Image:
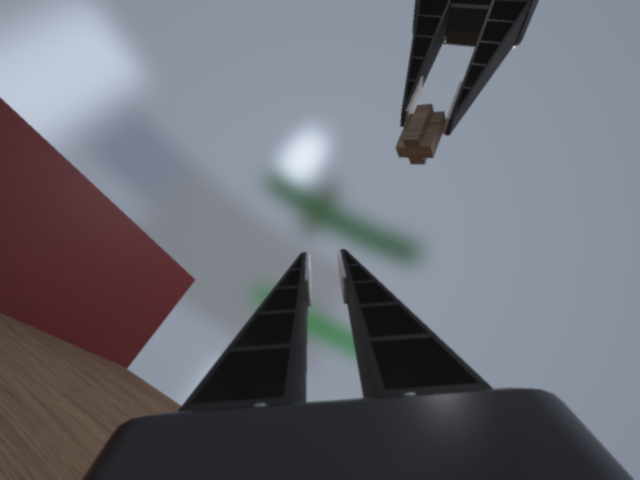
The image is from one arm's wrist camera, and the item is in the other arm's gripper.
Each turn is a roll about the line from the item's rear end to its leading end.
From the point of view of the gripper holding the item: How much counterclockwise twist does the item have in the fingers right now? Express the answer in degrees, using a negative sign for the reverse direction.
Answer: -18.1
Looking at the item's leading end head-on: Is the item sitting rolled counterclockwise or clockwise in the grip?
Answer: Counterclockwise
